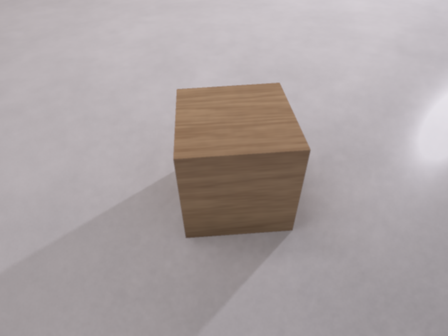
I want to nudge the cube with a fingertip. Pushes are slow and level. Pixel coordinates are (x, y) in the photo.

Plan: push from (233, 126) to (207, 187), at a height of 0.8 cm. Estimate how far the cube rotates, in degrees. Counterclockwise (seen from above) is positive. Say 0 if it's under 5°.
24
